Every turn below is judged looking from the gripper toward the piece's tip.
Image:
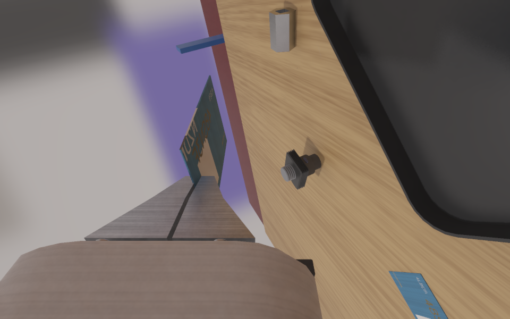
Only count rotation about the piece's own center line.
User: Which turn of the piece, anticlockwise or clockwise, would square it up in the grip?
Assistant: clockwise
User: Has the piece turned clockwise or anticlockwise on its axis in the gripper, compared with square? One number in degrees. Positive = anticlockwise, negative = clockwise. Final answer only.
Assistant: +8
